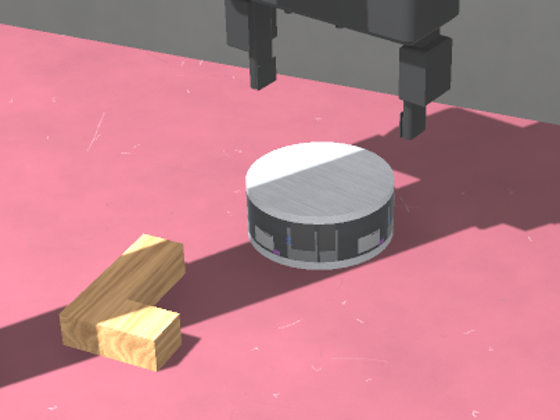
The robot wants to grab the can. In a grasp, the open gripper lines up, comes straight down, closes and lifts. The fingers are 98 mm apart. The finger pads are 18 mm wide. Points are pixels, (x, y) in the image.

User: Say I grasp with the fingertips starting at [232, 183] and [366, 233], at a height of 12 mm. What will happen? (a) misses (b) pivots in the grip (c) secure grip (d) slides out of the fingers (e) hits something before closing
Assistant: e
